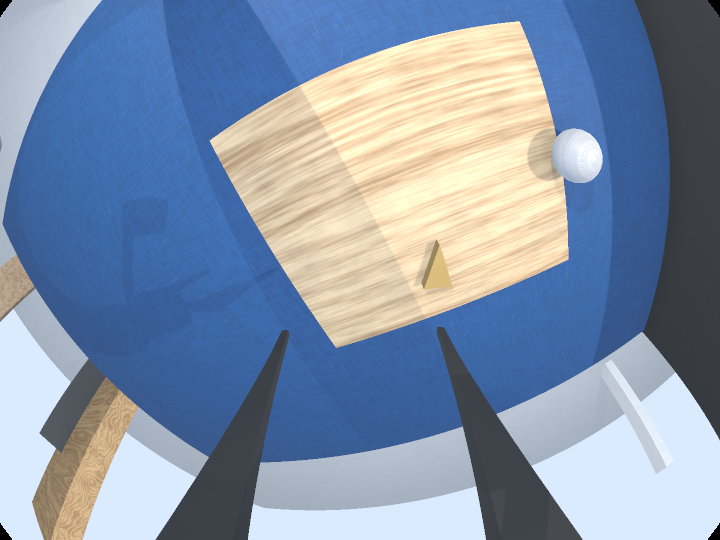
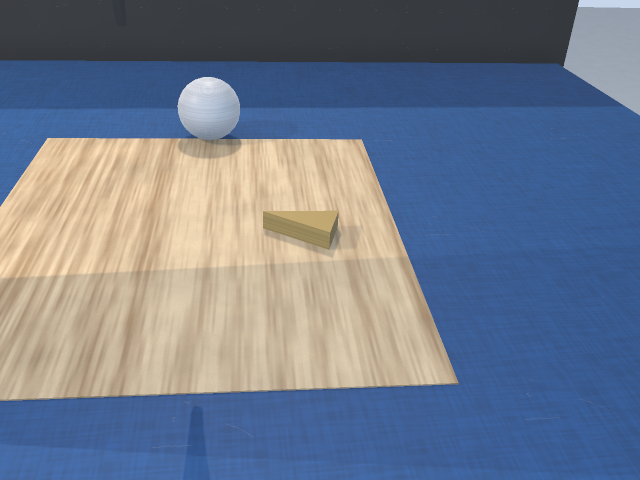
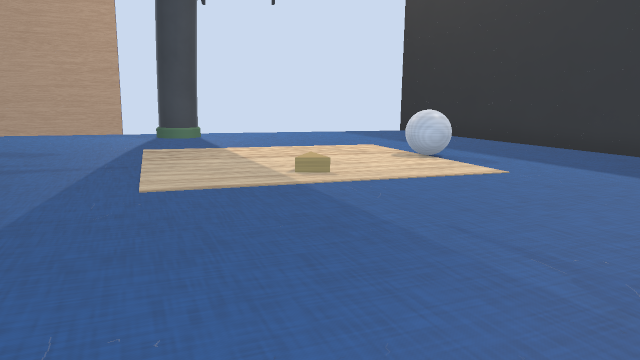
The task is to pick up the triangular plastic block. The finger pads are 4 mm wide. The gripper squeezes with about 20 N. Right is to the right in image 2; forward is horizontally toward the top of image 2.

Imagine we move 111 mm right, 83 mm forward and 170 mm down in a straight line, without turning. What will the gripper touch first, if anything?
Nothing
